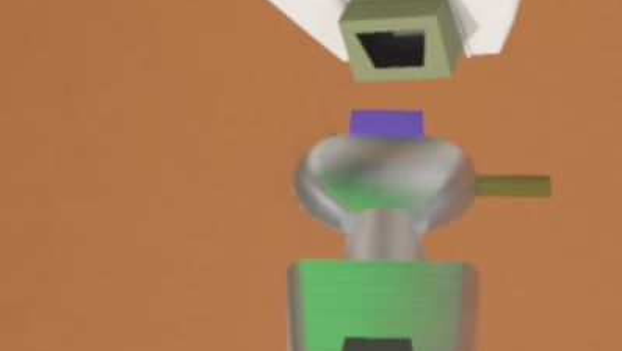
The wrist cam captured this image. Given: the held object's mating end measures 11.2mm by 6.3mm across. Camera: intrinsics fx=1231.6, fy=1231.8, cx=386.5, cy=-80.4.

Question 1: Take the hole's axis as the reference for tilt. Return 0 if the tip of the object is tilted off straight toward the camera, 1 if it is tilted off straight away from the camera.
1

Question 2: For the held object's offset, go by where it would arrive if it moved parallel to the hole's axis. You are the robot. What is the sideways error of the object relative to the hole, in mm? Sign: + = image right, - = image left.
+3.9 mm

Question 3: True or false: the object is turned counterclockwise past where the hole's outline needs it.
False

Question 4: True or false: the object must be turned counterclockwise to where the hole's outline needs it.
True

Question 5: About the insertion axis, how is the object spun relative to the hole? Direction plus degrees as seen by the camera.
CW 13°

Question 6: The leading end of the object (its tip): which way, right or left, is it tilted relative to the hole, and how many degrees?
Left, 9°
